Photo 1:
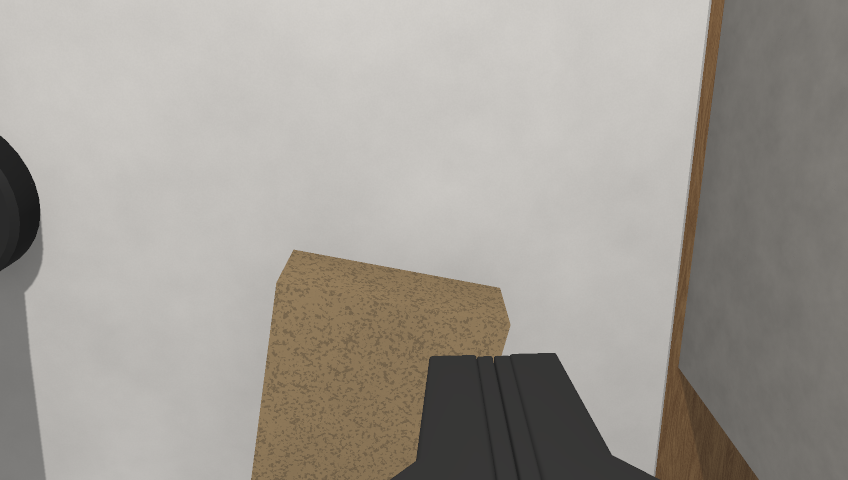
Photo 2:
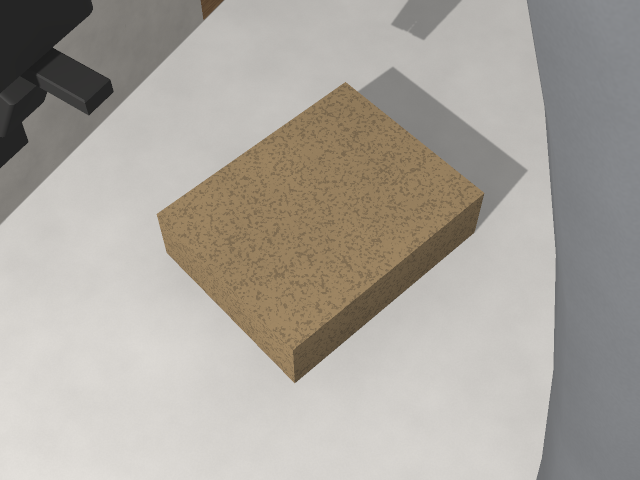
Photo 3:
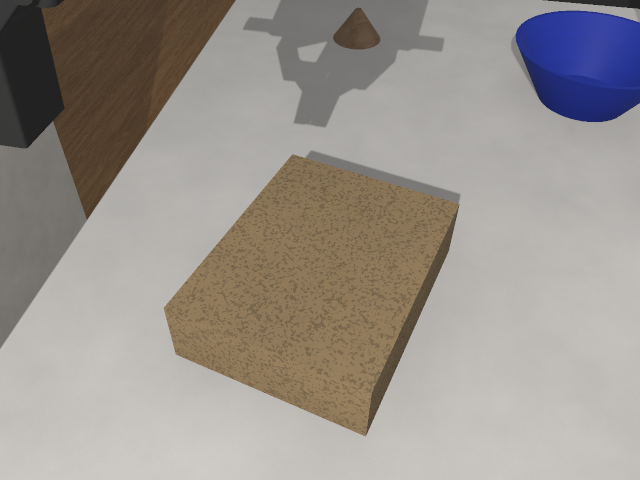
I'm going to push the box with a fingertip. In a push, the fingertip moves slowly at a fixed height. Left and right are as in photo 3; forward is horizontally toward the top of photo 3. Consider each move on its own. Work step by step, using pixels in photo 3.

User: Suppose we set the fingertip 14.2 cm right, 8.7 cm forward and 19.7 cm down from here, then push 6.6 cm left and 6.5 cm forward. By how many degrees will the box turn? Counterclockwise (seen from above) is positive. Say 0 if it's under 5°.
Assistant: Center of mass: (324, 275)
Path: (457, 344) to (332, 255)
Looking along the push, its line passes 1.9 cm right of the center of mass.
Pushing on the right turns it counterclockwise.
Answer: 22

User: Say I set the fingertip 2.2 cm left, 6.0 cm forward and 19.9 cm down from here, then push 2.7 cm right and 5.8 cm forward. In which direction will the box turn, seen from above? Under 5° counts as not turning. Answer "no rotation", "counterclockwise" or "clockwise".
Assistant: Center of mass: (324, 275)
Path: (141, 389) to (209, 301)
Looking along the push, its line passes 5.3 cm left of the center of mass.
Pushing on the left turns it clockwise.
Answer: clockwise

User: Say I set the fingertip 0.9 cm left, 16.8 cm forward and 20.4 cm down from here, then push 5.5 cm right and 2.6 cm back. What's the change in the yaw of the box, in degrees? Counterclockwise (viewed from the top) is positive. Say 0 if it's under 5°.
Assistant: Center of mass: (324, 275)
Path: (197, 243) to (281, 274)
The line of the push goes through the center of mass.
That leaves almost no lever to turn it.
Answer: 0

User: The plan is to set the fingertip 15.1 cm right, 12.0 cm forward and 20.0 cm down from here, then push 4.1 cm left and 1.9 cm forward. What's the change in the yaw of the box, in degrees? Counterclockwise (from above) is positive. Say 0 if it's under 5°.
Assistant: Center of mass: (324, 275)
Path: (462, 300) to (388, 275)
Looking along the push, its line passes 2.4 cm right of the center of mass.
Pushing on the right turns it counterclockwise.
Answer: 16
